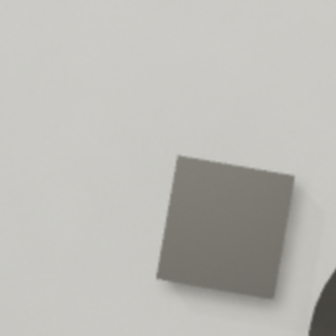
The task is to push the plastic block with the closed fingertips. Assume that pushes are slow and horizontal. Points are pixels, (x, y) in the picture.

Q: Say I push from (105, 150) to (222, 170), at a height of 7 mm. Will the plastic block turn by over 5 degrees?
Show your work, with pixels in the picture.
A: In the picture, it goes mostly right.
The center of mass is at (226, 225).
The push's line passes above the center of mass.
Pushing right, above the center of mass, turns it clockwise.
Answer: Yes
